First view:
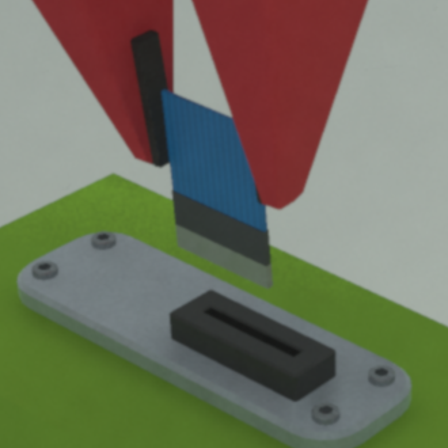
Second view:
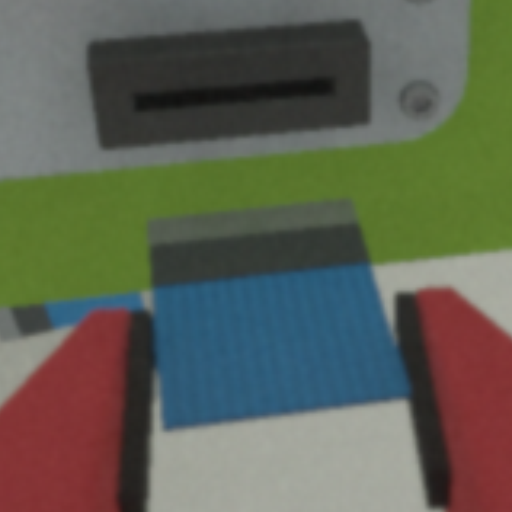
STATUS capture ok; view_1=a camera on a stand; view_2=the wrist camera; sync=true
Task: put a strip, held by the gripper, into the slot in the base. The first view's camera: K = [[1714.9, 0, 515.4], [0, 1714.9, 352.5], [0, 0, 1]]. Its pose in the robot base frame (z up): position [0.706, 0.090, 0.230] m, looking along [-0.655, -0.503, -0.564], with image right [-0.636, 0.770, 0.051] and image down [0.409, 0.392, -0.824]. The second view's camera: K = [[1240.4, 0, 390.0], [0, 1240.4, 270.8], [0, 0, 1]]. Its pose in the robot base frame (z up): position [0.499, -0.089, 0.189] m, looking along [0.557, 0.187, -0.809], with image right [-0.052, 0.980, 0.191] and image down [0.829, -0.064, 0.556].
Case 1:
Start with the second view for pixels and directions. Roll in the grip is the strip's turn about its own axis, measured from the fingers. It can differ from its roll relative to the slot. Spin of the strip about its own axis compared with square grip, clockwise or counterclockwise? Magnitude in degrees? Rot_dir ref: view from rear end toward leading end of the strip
0.0°
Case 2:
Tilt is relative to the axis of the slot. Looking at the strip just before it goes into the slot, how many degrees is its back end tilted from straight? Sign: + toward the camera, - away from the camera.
-2.9°
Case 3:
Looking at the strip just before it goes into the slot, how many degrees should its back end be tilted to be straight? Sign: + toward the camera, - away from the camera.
+2.9°
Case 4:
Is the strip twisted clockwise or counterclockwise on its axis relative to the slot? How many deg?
counterclockwise, 0.1°
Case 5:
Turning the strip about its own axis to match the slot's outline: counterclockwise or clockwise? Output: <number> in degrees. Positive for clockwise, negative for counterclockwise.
0.1
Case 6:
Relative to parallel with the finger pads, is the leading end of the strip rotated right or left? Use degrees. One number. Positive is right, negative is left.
-4.5
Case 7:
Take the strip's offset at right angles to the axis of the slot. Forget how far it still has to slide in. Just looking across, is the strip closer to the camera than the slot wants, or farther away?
farther away
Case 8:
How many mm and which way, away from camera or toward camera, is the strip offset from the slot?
5 mm away from the camera.
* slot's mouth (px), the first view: [251, 330]
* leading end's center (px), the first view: [224, 265]
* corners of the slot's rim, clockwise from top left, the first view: [202, 310], [211, 305], [301, 350], [293, 355]
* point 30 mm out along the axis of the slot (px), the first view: [244, 162]
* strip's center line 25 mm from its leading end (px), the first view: [210, 120]
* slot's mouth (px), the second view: [234, 96]
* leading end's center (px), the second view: [250, 213]
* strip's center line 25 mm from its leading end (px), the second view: [285, 397]
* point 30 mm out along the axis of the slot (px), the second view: [268, 263]
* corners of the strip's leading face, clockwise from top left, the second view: [146, 219], [351, 197], [351, 207], [147, 229]
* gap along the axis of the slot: 14 mm
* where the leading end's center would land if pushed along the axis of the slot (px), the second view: [236, 140]
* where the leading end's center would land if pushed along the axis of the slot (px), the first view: [228, 343]
